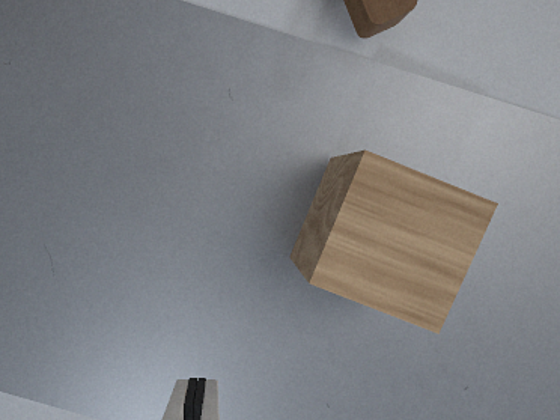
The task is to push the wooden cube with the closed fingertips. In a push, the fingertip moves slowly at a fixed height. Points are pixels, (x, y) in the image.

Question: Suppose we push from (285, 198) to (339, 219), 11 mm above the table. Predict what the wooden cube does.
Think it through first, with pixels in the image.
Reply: In the image, it goes mostly right.
The center of mass is at (377, 234). Projected to the push's height, it's at (364, 229).
The push's line passes through the center of mass.
Pushing right, through the center of mass, slides it with almost no turn.
Answer: It slides along with almost no turn.
